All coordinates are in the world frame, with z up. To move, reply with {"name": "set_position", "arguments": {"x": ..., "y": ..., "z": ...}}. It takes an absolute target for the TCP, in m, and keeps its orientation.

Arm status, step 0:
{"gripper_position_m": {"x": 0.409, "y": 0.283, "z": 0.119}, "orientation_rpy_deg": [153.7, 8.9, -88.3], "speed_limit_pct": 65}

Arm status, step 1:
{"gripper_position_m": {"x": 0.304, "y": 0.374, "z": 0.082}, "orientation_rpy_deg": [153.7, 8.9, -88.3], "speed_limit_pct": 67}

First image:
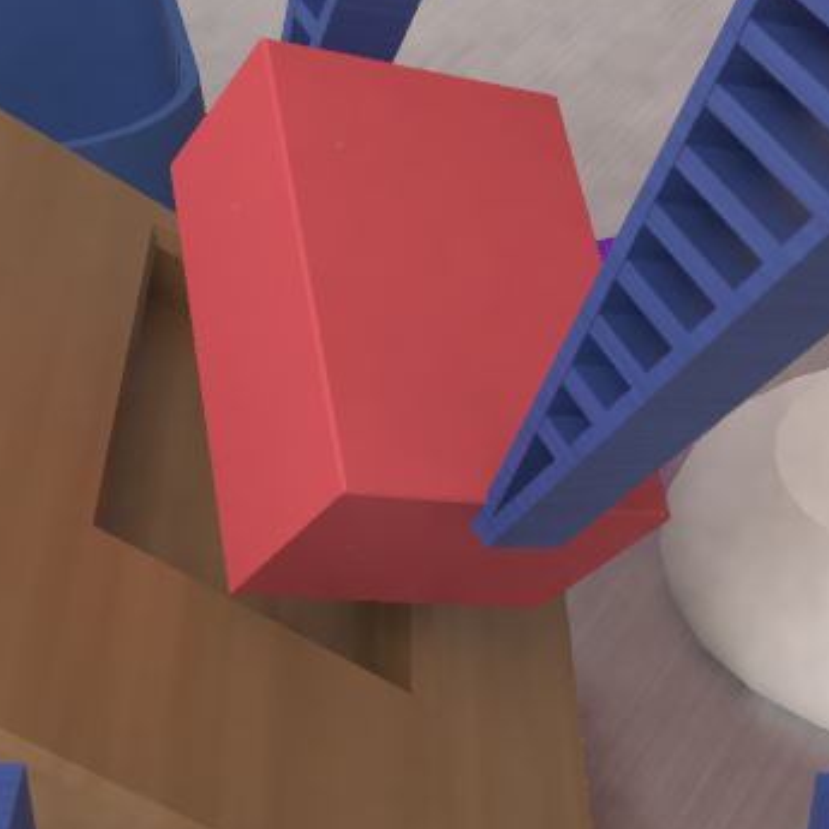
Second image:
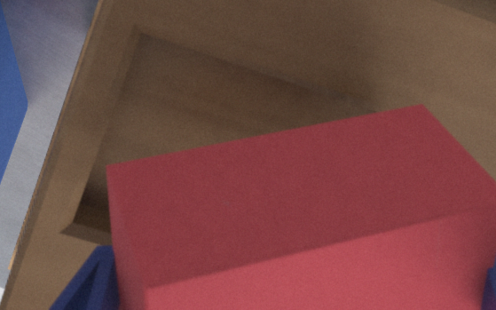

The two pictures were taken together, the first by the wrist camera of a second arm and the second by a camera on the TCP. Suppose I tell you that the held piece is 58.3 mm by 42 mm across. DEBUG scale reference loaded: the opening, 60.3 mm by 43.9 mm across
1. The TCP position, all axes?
{"x": 0.304, "y": 0.374, "z": 0.082}
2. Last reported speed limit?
67%
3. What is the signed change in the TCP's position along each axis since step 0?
{"x": -0.105, "y": 0.091, "z": -0.037}
